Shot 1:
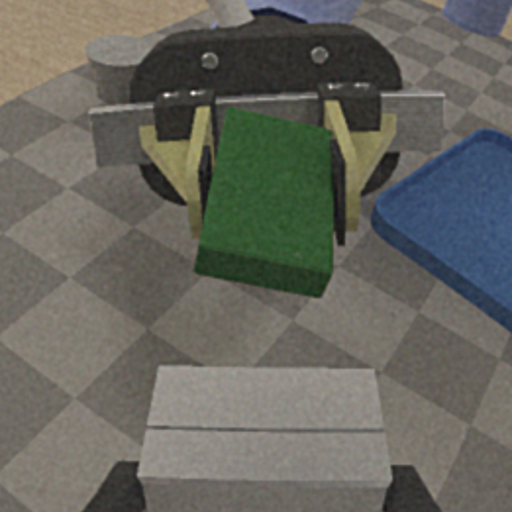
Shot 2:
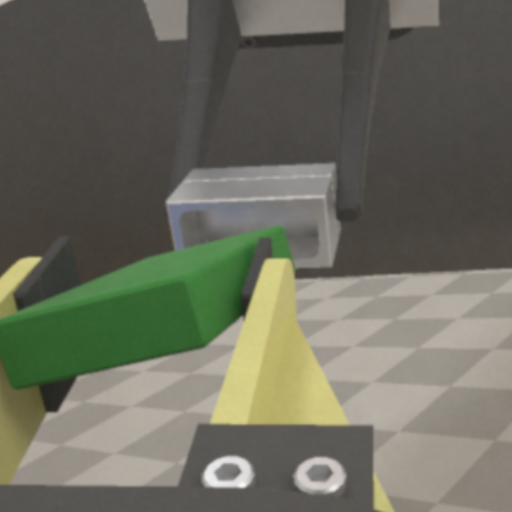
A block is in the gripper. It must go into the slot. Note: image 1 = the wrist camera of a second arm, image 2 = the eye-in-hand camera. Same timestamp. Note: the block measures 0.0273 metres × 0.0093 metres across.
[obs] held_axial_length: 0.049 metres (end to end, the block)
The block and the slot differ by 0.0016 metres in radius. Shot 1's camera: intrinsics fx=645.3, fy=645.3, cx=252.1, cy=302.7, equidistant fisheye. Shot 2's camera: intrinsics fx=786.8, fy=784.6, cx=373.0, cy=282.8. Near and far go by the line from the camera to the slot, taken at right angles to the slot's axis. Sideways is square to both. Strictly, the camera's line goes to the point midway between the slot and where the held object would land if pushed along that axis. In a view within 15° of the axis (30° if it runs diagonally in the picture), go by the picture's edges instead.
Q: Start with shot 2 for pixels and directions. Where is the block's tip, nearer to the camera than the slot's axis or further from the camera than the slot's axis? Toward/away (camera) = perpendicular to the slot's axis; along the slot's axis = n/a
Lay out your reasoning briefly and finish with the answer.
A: Shot 2: tip at (220, 265), slot at (249, 235)
Shot 1: tip at (262, 274), slot at (266, 402)
Let g be the gap along the axis, d the offset away from shot 2's camera, and s the offset to the right in shot 2
s ≈ -2.4 mm
In shot 2 it looks 7.4 mm out along the axis: 0.43 g + 0.9 d + 0.01 s = 7.4
In shot 1 it looks 25.6 mm out along the axis: 0.71 g - 0.59 d - 0.38 s = 25.6
Solving: g = 29.8 mm, d = -6.0 mm
Final answer: Nearer
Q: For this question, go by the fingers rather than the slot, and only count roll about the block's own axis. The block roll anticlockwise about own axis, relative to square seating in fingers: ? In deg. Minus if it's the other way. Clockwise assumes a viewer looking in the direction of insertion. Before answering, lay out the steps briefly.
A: Across its tip, its midline runs from (213, 244) to (226, 286)
Square in the fingers, that would run from (219, 243) to (221, 287)
So it's rolled about 15° anticlockwise
Final answer: 15
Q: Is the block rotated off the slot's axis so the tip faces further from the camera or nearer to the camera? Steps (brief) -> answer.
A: Tip at (220, 265)
30 mm back along its center line: (155, 301)
If it were straight, that would be at (174, 349)
The difference has a component of 30.8 px nearer to the camera
At about 5.72 px/mm, that's 30.8 / 5.72 = 5.4 mm
Its tail end leans asin(5.4 / 30) = 10° that way, so its tip points further from the camera
Final answer: Further
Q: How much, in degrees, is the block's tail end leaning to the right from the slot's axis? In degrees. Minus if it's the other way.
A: -11
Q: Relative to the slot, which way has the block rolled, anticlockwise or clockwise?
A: Anticlockwise
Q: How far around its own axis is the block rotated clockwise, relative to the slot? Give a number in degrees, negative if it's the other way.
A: -12
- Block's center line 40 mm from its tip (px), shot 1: (274, 152)
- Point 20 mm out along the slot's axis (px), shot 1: (267, 329)
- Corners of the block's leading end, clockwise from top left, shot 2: (148, 260), (281, 227), (293, 270), (161, 302)
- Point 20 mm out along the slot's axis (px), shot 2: (230, 273)
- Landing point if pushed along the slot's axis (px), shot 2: (251, 208)
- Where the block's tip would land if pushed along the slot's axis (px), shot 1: (259, 376)
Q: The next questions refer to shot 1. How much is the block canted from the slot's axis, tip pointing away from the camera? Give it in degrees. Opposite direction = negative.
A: 15
